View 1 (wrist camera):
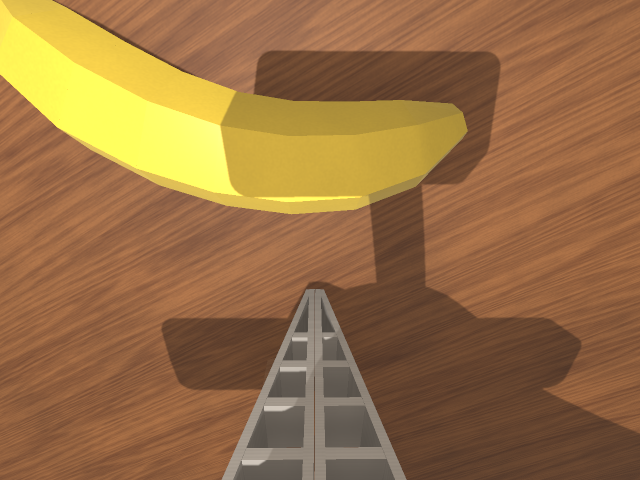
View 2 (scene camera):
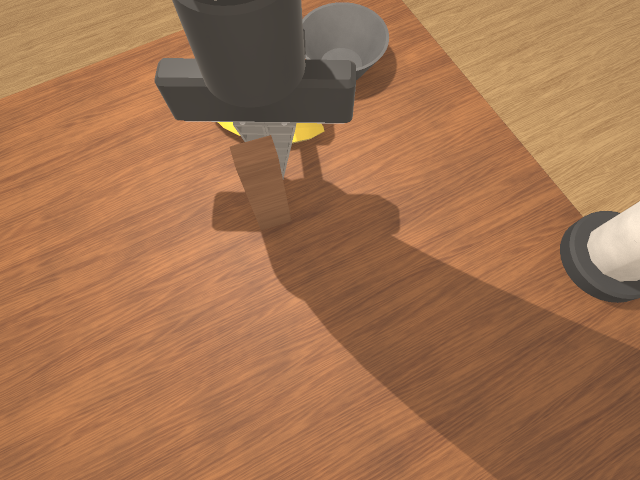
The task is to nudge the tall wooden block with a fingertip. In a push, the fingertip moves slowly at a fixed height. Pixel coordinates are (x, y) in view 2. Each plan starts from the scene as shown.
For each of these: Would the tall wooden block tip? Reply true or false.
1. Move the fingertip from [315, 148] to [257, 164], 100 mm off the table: true
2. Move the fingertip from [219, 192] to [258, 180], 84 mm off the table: true
